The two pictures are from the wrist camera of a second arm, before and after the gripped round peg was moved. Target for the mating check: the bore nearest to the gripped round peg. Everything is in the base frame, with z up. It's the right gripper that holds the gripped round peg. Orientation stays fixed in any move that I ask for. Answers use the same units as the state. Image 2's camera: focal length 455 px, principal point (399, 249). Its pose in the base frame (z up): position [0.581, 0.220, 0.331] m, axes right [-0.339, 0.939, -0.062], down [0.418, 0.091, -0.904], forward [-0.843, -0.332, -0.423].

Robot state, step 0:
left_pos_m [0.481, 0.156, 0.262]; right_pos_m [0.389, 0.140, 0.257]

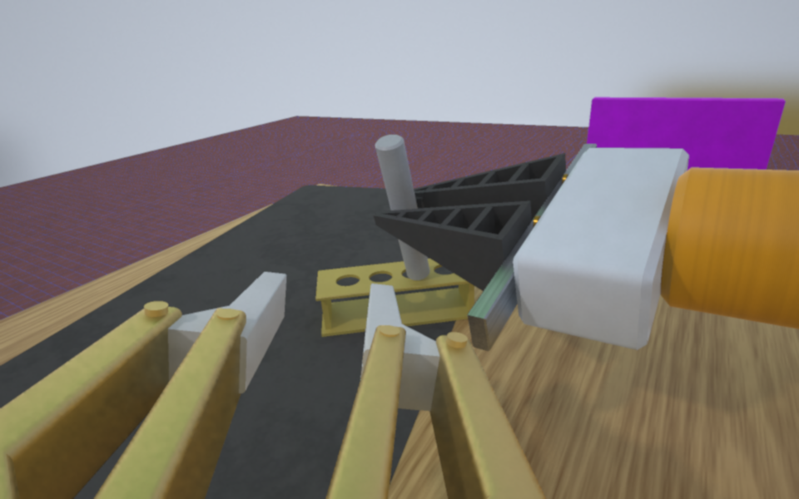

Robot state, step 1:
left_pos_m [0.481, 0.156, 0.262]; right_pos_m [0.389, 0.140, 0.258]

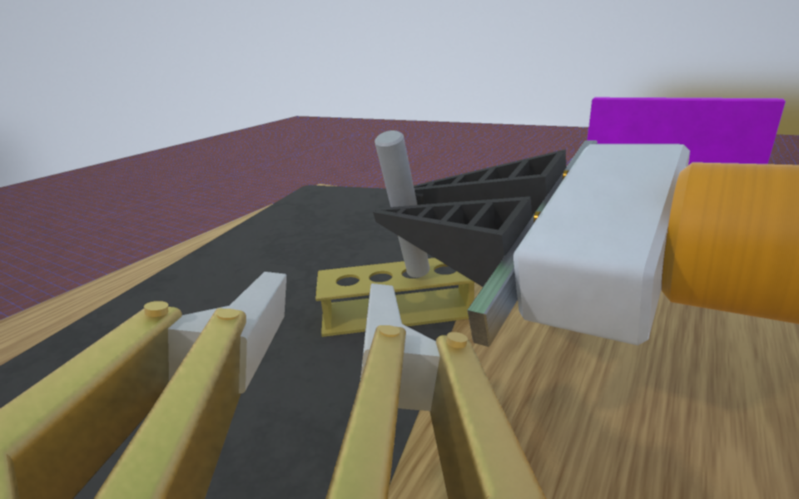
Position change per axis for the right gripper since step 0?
[0.000, 0.000, 0.001]
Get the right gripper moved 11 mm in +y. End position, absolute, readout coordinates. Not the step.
[0.389, 0.151, 0.258]
